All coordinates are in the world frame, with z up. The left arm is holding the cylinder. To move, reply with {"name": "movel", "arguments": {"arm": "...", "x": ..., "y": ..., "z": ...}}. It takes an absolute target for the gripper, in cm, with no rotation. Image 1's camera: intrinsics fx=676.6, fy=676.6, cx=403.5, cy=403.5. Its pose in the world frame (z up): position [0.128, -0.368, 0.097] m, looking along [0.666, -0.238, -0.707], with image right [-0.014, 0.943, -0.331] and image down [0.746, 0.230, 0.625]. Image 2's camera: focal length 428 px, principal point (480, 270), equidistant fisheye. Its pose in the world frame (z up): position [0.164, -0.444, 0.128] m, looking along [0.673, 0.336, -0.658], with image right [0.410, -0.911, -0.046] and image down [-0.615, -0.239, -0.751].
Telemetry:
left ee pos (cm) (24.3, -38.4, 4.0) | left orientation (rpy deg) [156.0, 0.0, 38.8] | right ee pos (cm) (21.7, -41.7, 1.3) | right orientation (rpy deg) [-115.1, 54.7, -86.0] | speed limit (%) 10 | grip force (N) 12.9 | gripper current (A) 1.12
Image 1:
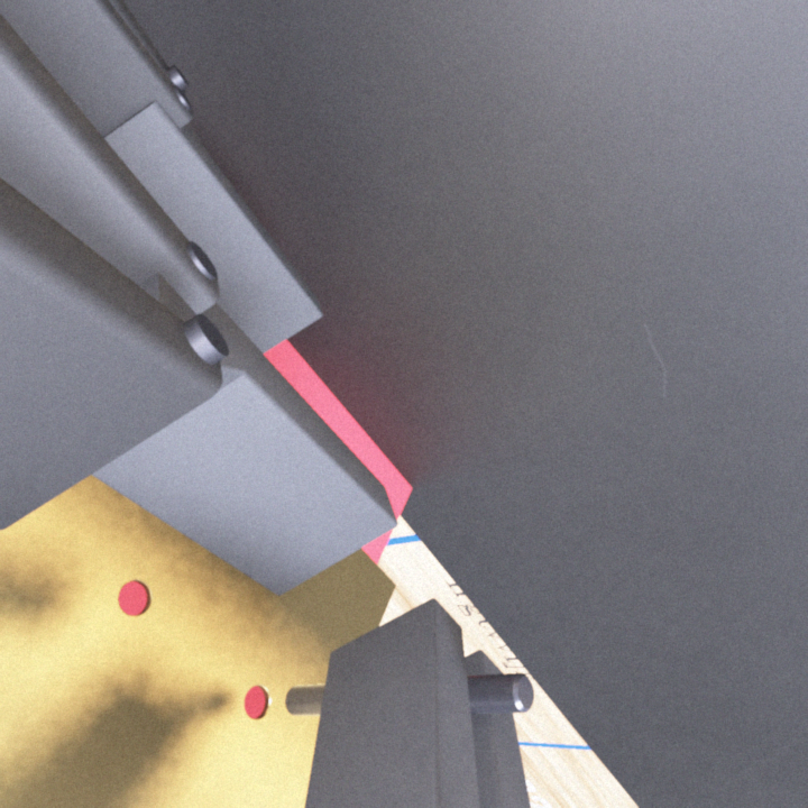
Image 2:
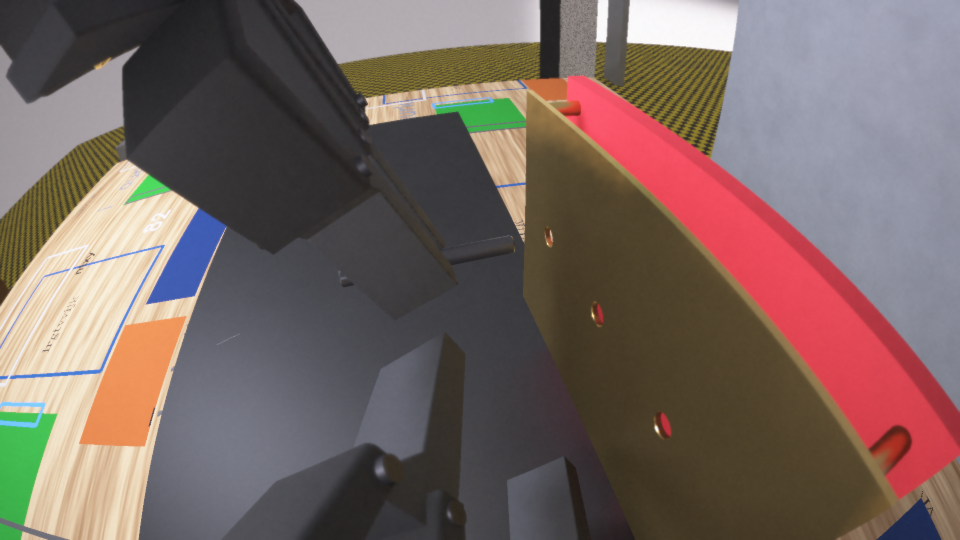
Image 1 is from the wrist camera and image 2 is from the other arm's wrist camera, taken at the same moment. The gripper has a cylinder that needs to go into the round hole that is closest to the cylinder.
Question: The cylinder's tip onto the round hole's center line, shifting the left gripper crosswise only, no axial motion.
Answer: {"name": "movel", "arguments": {"arm": "left", "x": 24.3, "y": -38.4, "z": 4.0}}
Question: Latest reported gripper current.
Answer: 1.12 A
